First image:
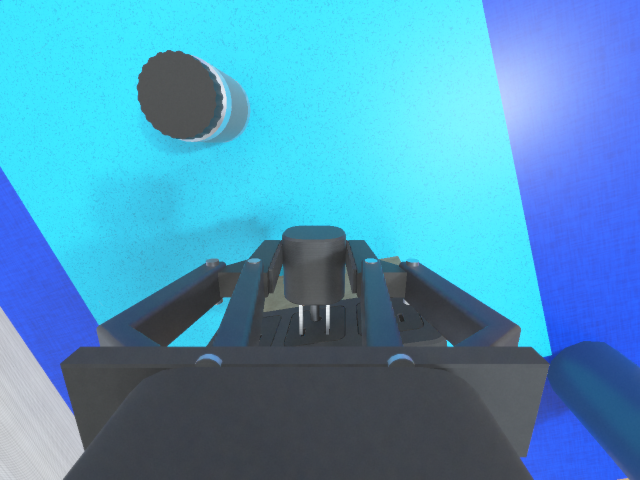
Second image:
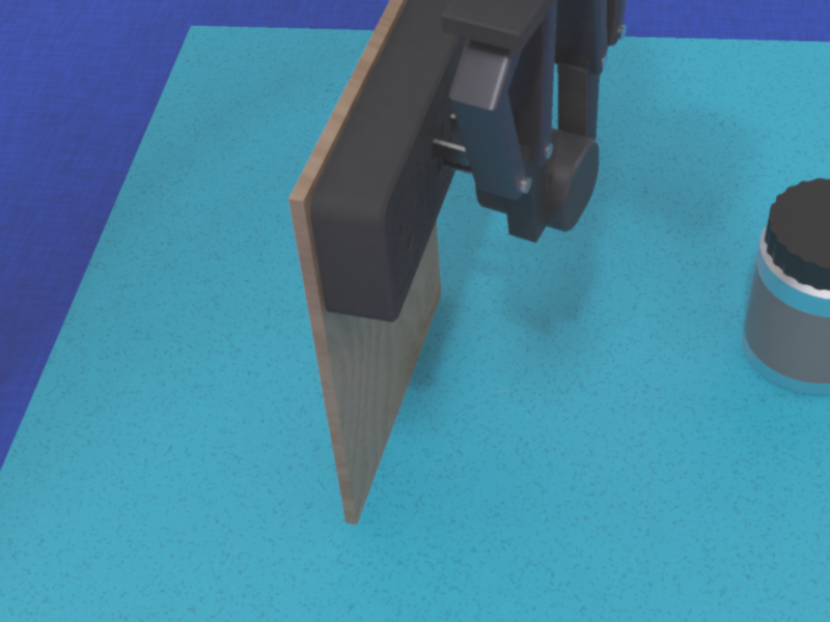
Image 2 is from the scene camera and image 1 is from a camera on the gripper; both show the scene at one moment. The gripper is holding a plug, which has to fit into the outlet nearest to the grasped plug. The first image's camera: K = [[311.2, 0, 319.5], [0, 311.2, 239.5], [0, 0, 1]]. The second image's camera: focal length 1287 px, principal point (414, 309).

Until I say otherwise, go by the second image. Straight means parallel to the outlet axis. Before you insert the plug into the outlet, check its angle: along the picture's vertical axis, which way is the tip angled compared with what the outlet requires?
Up

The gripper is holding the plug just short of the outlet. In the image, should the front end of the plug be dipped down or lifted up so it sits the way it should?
down

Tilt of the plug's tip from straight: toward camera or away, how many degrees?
Away, 9.0°

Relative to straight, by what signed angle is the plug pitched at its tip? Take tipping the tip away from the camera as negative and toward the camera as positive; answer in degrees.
-9.0°

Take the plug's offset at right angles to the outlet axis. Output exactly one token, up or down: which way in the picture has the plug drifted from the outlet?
up

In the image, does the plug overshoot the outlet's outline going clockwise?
No.

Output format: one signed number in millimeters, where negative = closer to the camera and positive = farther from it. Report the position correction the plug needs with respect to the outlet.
2

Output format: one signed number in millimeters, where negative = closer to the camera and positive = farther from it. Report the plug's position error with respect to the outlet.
-2

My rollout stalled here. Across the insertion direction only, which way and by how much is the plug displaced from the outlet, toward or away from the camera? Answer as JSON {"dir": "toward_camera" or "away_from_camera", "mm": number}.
{"dir": "toward_camera", "mm": 2}
